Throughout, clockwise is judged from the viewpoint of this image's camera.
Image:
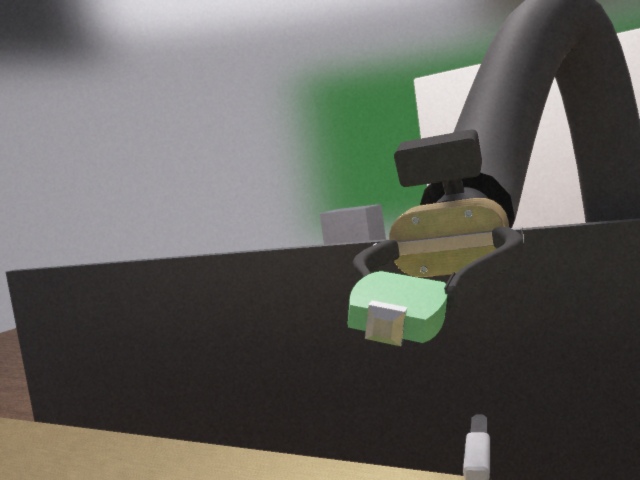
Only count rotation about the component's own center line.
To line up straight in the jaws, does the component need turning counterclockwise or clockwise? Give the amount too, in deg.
Counterclockwise, 16°
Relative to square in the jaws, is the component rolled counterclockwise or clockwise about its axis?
Clockwise
